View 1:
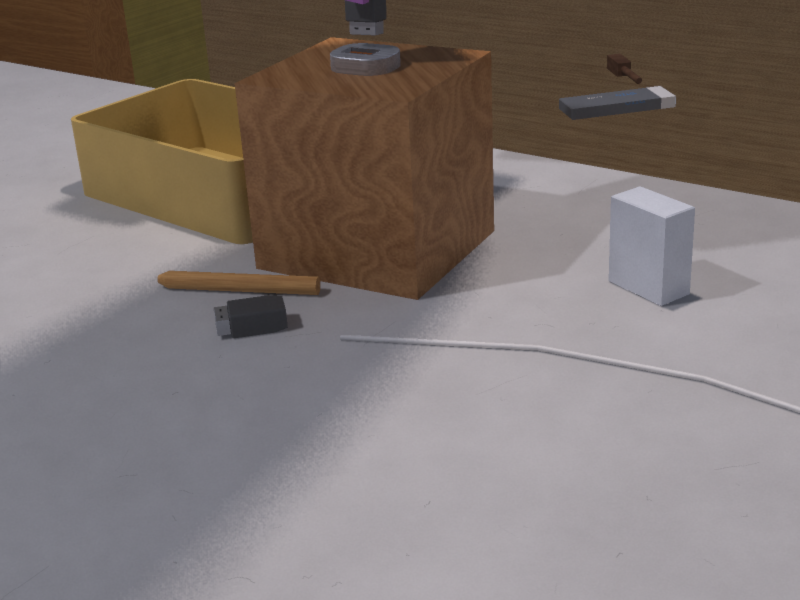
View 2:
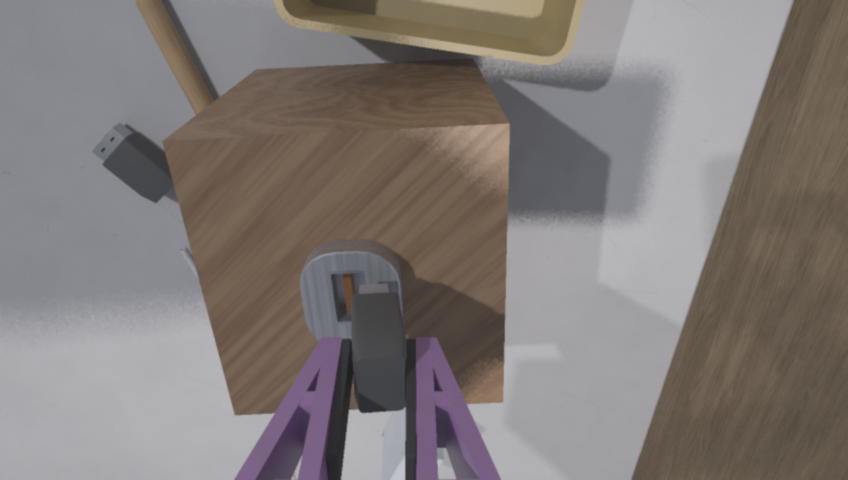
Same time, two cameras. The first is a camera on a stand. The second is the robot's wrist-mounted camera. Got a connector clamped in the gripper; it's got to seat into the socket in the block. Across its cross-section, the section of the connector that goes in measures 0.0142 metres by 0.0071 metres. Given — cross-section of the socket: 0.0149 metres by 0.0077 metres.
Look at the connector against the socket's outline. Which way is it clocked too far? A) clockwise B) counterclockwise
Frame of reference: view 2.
A

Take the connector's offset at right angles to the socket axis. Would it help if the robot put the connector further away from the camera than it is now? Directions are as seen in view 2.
Yes

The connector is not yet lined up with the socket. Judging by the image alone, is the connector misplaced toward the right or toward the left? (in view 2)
Toward the right

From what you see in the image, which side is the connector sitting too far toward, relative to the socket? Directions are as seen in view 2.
The right

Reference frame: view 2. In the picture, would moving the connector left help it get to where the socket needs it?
Yes

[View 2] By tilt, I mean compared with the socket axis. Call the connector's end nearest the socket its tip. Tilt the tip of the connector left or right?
Right

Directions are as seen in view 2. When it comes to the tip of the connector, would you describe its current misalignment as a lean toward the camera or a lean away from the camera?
Away

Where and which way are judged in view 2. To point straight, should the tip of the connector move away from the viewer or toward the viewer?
toward
